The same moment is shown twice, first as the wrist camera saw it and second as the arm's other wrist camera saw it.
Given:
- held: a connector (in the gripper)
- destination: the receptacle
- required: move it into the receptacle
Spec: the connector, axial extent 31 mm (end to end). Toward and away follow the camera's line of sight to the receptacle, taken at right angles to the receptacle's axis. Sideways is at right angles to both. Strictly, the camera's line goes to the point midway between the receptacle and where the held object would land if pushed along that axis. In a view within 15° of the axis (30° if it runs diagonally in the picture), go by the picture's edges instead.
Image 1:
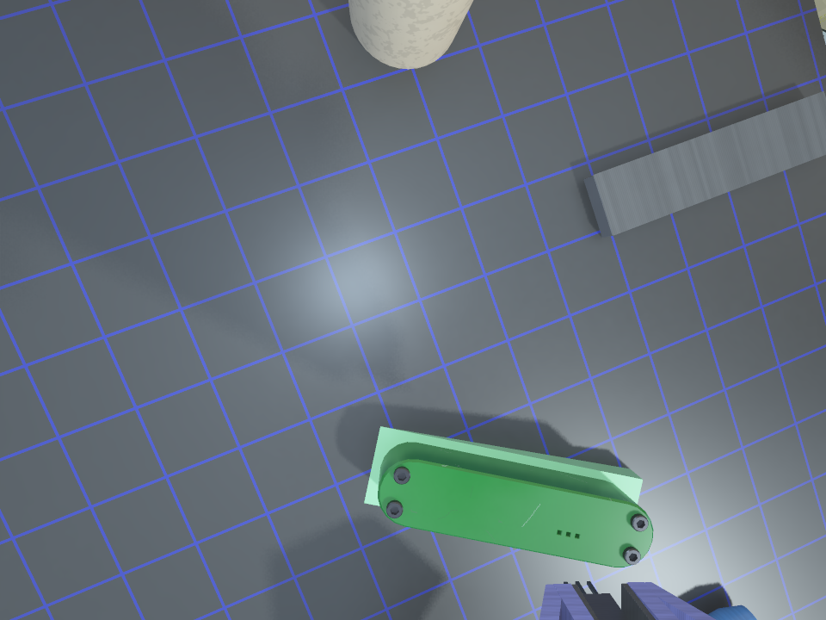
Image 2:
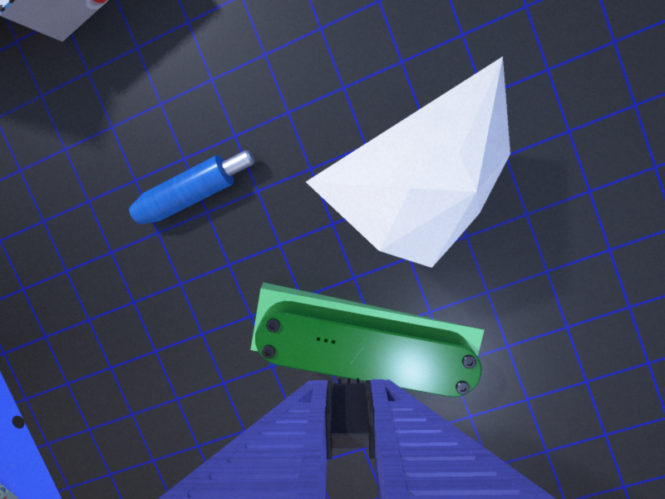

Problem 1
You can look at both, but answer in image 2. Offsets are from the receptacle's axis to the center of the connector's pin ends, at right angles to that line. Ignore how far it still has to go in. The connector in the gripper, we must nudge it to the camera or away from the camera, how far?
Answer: To the camera, 2.0 mm.
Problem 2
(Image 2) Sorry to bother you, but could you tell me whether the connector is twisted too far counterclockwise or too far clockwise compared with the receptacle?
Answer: Counterclockwise
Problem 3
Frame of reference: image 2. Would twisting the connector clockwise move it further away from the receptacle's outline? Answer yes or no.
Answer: No
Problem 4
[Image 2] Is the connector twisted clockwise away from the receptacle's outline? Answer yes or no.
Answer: No
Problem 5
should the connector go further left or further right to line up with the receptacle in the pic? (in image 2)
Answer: further left
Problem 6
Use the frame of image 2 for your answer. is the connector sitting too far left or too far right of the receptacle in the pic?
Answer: too far right
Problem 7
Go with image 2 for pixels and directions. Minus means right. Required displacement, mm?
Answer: 7.4 mm
